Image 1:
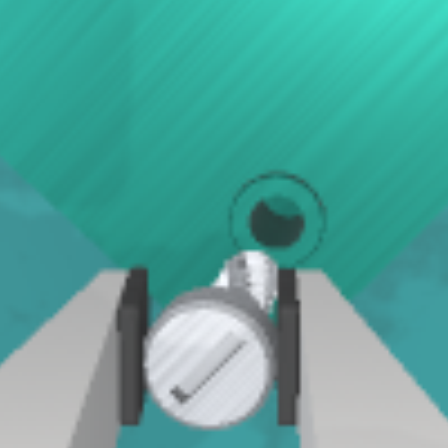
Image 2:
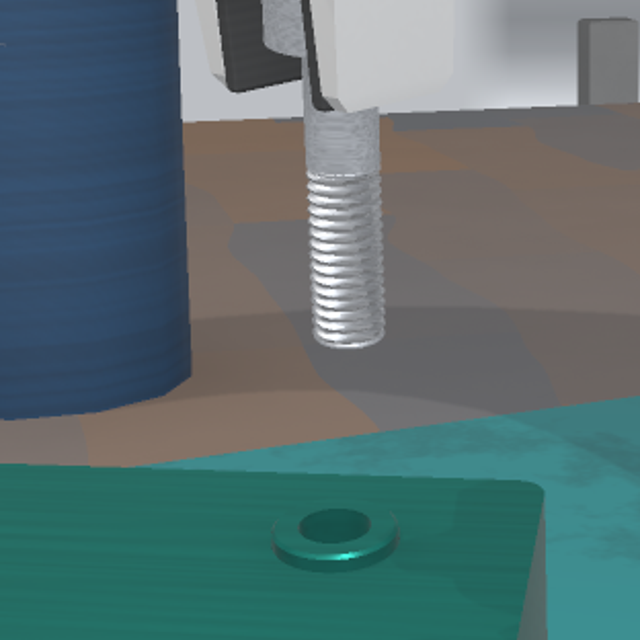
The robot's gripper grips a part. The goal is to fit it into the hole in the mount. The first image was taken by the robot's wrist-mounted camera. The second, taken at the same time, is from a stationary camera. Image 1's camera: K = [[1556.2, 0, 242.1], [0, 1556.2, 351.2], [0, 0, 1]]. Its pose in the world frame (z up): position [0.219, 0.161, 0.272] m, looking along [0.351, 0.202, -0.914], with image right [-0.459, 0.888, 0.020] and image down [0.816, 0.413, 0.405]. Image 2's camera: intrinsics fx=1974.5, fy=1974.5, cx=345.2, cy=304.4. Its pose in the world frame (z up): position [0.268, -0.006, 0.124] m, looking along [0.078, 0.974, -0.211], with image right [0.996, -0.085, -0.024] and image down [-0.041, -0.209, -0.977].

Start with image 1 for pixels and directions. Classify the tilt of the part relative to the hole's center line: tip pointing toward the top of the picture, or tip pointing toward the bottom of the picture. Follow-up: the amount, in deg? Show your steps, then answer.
Tip at [252, 277]
30 mm back along its center line: [219, 342]
If it were straight, that would be at [227, 341]
The difference has a component of 0.8 px toward the bottom of the picture
At about 8.16 px/mm, that's 0.8 / 8.16 = 0.1 mm
Its tail end leans asin(0.1 / 30) = 0° that way
Final answer: 0 deg
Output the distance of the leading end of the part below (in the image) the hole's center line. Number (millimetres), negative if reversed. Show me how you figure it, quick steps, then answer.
Tip at [252, 277], hole at [276, 222]
Gap along the axis ≈ 22.9 mm
Pushed straight in, it lands at [266, 238]
Its miss has a component of 16.3 px toward the bottom of the picture
Scale that way ≈ 6.55 px/mm
Offset = 16.3 / 6.55 = 2.5 mm
Final answer: 2.5
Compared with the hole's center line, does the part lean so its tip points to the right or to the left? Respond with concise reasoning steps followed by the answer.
Tip at [252, 277]
30 mm back along its center line: [219, 342]
If it were straight, that would be at [227, 341]
The difference has a component of 8.4 px to the left
At about 8.48 px/mm, that's 8.4 / 8.48 = 1.0 mm
Its tail end leans asin(1.0 / 30) = 2° that way, so its tip points to the right
Final answer: Right
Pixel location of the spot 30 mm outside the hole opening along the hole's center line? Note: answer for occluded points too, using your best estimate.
[258, 272]
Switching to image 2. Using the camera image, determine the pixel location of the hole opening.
[334, 525]
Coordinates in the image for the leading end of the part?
[349, 335]
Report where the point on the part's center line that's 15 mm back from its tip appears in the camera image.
[344, 205]
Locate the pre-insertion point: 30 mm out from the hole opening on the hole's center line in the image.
[318, 276]
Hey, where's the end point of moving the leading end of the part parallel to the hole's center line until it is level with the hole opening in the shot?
[360, 523]
